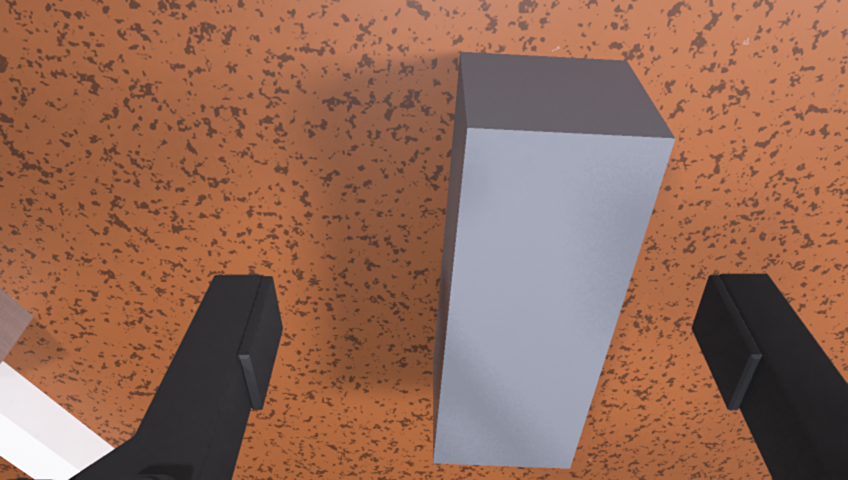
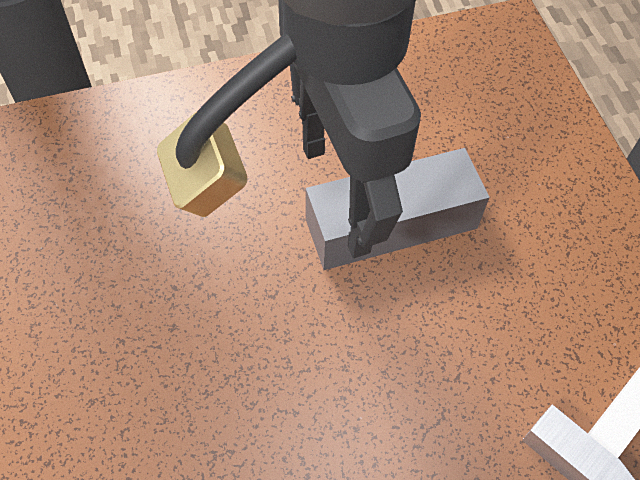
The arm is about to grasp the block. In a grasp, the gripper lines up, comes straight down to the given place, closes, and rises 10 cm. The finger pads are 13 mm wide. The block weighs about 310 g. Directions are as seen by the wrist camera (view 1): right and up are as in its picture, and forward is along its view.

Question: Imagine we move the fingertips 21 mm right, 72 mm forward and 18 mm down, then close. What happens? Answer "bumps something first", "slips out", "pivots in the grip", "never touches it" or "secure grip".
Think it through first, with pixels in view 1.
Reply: Open fingertips: [405, 339] and [665, 339]
Their height above the table: 56 mm
Way in: clear.
Between the pads: nothing. They close 6 mm short of it.
Answer: never touches it

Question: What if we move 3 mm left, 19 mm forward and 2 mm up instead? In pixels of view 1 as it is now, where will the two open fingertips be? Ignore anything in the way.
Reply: [285, 283] and [646, 282]
